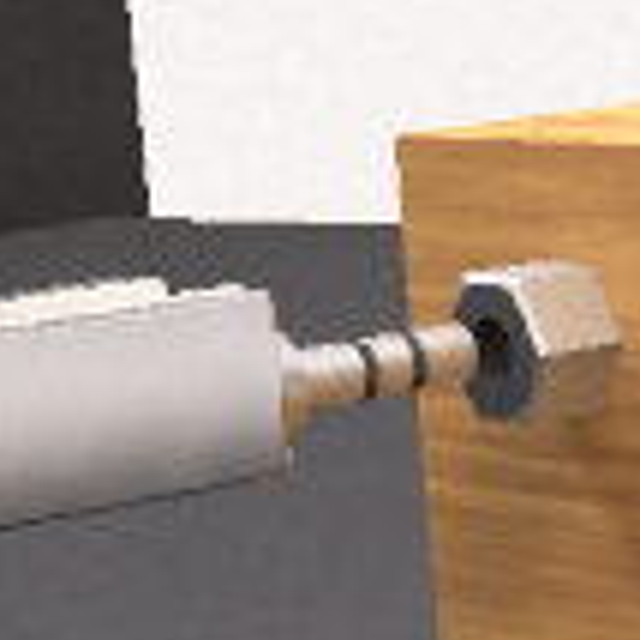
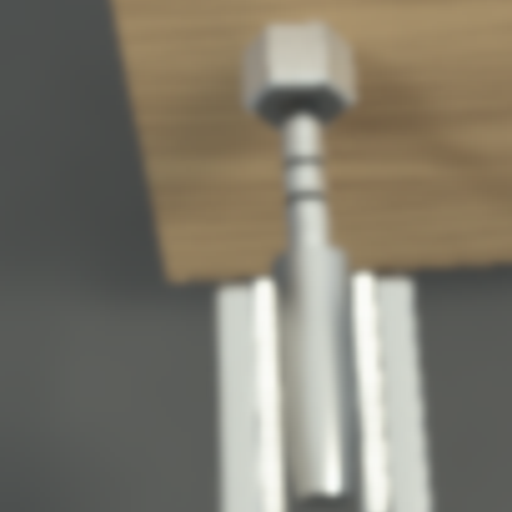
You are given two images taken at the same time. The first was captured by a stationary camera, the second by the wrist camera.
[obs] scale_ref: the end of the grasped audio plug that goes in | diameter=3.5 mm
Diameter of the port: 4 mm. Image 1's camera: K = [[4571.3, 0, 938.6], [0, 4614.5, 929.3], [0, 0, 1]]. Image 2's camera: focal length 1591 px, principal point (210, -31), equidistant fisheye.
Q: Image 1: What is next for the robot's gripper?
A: It's lined up and straight, so guide it straight in.
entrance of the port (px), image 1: (492, 350)
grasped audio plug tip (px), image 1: (465, 351)
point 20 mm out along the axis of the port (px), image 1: (215, 399)
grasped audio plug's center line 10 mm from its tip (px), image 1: (330, 375)
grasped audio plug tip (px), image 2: (301, 124)
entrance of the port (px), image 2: (300, 106)
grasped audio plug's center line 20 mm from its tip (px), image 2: (314, 328)
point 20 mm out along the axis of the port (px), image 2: (311, 307)
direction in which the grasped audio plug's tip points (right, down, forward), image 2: [-0.03, -0.79, 0.61]
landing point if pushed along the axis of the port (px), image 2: (300, 105)
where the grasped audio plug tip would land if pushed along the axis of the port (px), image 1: (491, 346)
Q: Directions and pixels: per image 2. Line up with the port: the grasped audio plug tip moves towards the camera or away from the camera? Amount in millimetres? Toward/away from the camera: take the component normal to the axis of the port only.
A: 0.2 mm away
